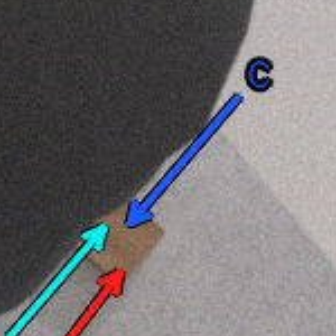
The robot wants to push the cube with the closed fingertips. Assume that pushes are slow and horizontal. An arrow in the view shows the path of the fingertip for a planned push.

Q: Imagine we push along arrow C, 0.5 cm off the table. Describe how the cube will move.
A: It slides along with almost no turn.
